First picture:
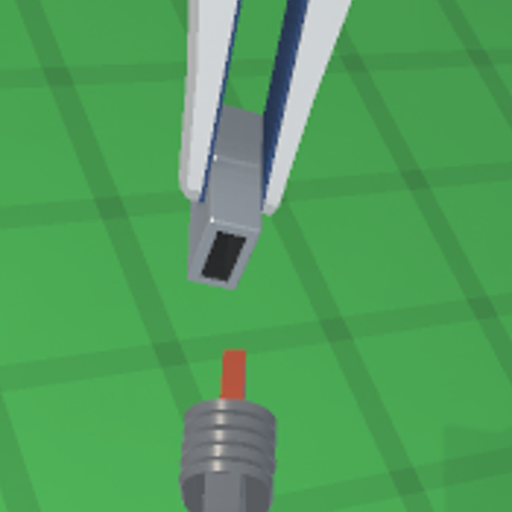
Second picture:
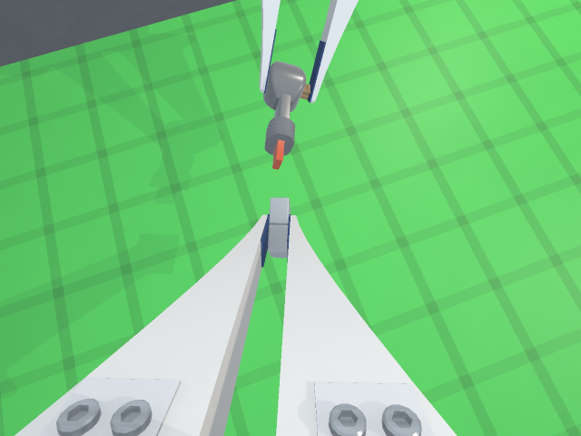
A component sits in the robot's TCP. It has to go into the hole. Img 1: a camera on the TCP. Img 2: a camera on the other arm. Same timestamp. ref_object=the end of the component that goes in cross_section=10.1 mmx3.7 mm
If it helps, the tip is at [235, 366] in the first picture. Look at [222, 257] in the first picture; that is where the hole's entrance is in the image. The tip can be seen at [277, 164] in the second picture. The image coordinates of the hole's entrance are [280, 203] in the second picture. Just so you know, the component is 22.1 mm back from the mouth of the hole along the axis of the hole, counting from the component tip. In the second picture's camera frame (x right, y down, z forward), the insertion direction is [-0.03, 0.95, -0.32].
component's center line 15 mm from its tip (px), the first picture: [229, 445]
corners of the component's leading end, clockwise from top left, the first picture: [224, 349], [245, 350], [245, 381], [225, 381]
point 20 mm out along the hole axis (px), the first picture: [219, 352]
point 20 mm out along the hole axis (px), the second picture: [282, 168]
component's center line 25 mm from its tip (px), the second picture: [280, 127]
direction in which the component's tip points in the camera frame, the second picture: [-0.06, 0.92, -0.38]
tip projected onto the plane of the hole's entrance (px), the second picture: [275, 202]
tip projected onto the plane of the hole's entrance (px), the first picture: [237, 260]
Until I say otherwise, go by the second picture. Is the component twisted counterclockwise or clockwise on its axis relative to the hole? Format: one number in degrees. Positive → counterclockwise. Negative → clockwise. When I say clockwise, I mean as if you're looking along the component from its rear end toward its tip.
17
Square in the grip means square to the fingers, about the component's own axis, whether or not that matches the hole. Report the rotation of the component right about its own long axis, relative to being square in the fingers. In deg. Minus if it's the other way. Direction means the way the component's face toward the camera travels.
0
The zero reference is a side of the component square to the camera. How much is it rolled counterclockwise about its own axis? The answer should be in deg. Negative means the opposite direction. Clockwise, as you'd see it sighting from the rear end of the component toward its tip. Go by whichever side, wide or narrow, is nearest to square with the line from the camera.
11
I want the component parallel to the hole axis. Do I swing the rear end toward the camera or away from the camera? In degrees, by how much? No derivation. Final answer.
4° toward
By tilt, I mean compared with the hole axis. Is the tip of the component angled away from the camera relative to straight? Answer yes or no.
no
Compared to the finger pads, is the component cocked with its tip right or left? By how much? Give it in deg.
2° left
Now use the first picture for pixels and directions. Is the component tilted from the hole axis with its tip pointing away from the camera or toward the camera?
toward
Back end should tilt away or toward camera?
toward
